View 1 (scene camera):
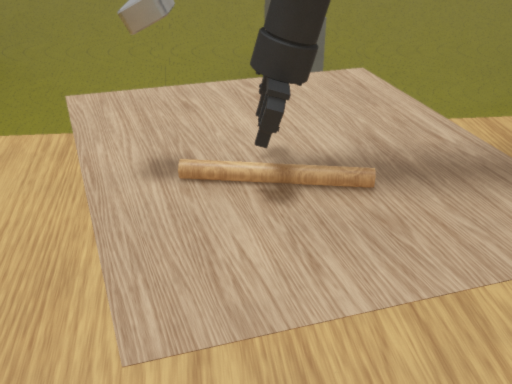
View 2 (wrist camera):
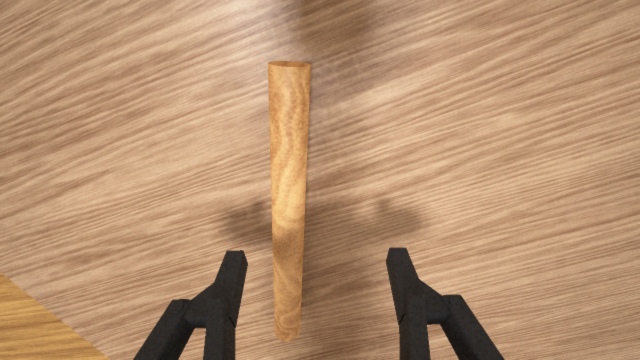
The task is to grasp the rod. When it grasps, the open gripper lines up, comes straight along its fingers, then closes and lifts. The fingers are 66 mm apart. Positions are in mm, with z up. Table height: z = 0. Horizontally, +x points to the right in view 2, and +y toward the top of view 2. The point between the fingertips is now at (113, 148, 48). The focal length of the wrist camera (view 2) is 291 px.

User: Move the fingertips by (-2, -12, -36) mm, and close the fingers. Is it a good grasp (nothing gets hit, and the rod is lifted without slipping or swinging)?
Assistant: Yes.

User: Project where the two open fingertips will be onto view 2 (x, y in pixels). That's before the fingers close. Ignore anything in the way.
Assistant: (258, 229) and (369, 227)

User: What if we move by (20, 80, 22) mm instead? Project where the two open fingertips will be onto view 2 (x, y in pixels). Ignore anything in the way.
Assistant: (268, 93) and (512, 89)

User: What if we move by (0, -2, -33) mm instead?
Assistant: (258, 218) and (374, 216)

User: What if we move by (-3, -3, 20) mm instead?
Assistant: (228, 296) and (388, 294)

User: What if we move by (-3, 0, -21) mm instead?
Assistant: (249, 228) and (373, 226)

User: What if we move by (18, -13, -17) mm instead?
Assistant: (289, 253) and (411, 251)

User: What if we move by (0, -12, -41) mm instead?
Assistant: (263, 223) and (370, 221)

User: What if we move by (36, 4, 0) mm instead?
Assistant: (323, 250) and (466, 248)

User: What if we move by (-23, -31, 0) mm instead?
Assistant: (209, 301) and (336, 299)
